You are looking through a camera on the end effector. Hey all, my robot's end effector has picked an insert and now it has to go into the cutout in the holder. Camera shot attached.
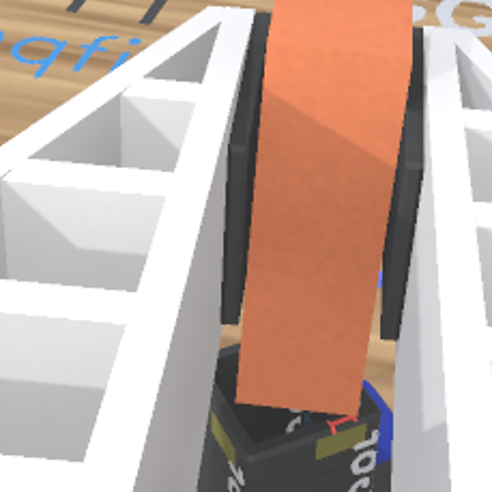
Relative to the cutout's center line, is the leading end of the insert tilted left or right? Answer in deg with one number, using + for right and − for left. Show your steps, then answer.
Leading end at [300, 367]
30 mm back along its center line: [337, 62]
If it were straight, that would be at [323, 65]
The difference has a component of 13.8 px right
At about 13.68 px/mm, that's 13.8 / 13.68 = 1.0 mm
Its top leans asin(1.0 / 30) = 2° that way, so its leading end points left
Final answer: -2
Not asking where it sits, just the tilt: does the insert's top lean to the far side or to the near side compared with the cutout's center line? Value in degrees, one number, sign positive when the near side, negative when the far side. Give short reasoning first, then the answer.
If it were straight, the insert would be seen about 46° from end-on
It's seen about 47° from end-on
Its top leans 47 - 46 = 1° to the far side, so its leading end points to the near side
Final answer: -1
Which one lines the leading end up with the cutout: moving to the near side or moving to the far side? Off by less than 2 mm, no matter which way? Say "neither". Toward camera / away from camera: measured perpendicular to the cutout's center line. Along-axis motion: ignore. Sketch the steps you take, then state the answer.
Leading end at [300, 367], cutout at [282, 384]
Gap along the axis ≈ 2.2 mm
Pushed straight in, it lands at [299, 386]
Its miss has a component of 0.4 px to the near side
Scale that way ≈ 8.33 px/mm
Offset = 0.4 / 8.33 = 0.0 mm
Final answer: neither
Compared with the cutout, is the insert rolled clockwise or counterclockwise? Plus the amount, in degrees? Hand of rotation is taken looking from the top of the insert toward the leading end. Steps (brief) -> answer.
Across its leading end, its midline runs from [242, 360] to [359, 373]
Matched to the cutout, that would run from [247, 382] to [351, 352]
So it's rolled about 31° clockwise
Final answer: Clockwise, 31 degrees
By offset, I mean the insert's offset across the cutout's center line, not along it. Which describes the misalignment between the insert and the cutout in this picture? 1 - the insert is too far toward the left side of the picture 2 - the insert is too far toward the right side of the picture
2
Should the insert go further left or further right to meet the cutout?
left
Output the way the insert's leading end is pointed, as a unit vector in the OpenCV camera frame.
[-0.10, 0.85, 0.52]
